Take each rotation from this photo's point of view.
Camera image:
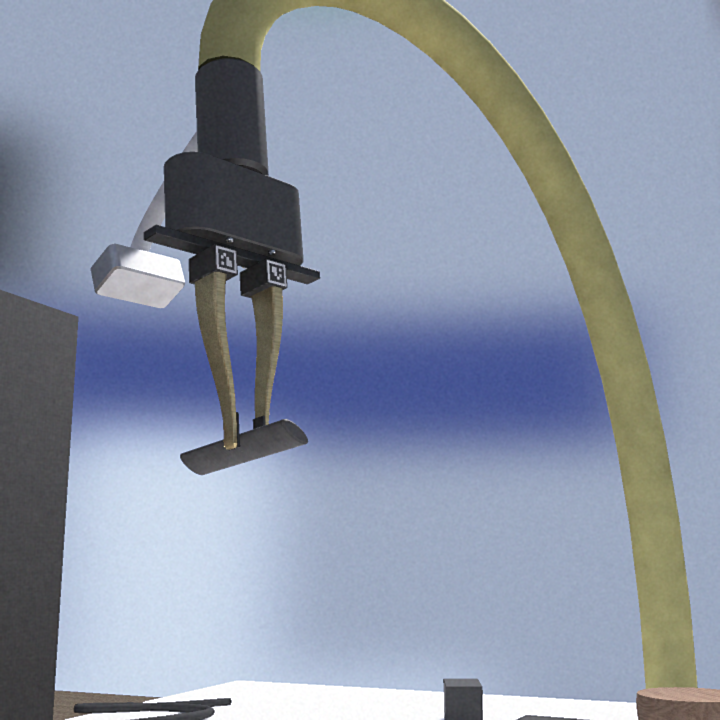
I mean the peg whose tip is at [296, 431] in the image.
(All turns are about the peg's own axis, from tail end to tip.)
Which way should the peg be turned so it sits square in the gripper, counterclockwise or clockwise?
counterclockwise
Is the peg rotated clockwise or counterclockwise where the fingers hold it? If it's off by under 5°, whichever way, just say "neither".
clockwise
